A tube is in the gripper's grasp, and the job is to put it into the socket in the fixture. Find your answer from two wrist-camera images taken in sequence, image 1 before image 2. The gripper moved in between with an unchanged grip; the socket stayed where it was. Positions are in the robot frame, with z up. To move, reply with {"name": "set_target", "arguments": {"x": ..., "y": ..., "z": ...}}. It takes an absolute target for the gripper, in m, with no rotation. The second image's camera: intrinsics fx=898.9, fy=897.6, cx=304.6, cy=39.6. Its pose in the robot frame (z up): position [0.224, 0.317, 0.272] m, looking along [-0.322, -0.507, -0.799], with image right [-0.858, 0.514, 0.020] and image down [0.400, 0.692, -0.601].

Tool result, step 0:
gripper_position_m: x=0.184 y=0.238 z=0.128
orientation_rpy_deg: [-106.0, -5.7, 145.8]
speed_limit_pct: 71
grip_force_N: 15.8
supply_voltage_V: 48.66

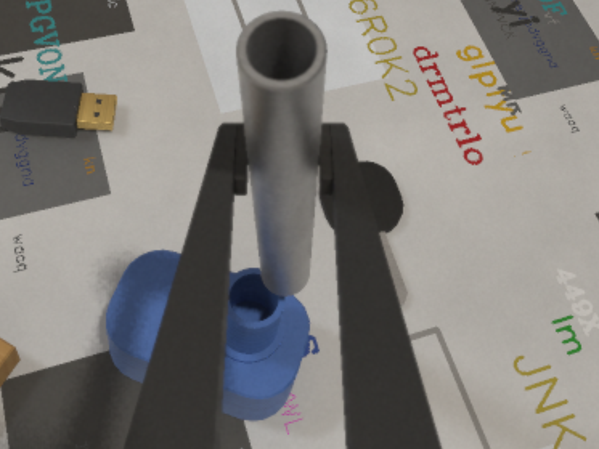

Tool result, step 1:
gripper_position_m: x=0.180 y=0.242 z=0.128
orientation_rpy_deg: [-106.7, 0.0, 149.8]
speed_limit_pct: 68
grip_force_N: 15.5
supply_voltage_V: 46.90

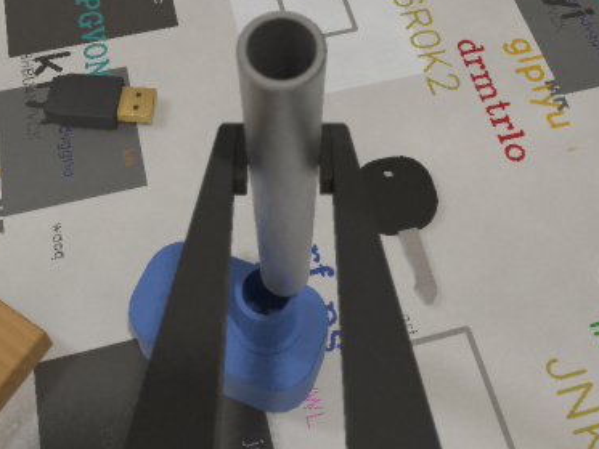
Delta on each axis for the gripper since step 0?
x=-0.004 y=0.004 z=0.000

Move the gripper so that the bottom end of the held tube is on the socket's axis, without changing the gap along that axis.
{"name": "set_target", "arguments": {"x": 0.186, "y": 0.242, "z": 0.128}}
